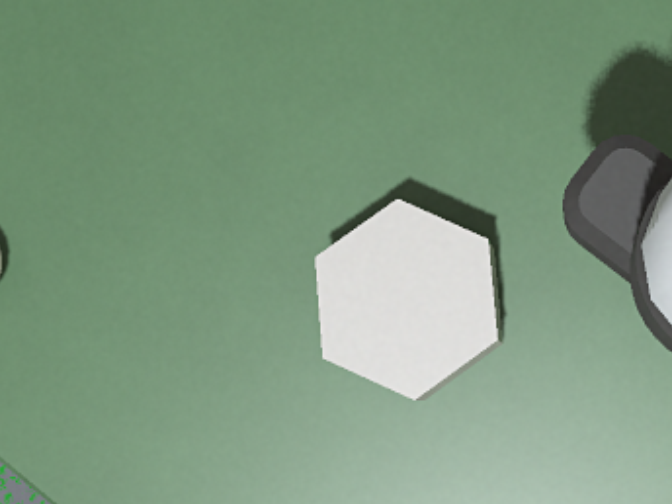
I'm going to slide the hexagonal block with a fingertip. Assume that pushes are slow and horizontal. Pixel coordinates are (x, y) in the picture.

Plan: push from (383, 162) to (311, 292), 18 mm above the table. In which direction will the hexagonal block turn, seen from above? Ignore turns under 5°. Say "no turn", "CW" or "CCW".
CCW
